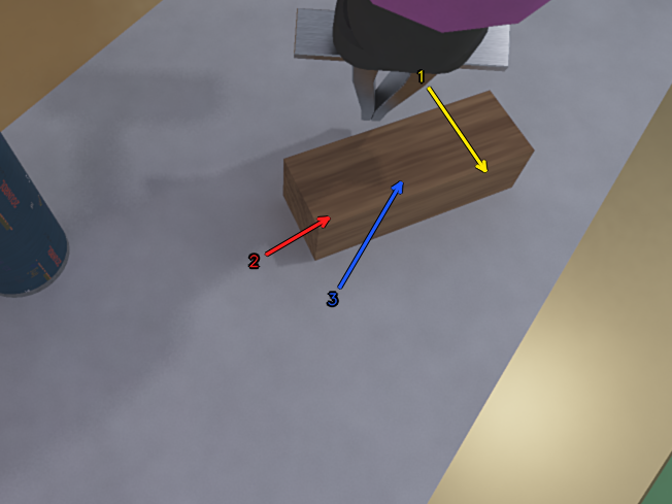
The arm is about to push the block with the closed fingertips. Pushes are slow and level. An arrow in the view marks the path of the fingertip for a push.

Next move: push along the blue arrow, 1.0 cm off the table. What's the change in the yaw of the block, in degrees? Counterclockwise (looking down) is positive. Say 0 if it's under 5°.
-20
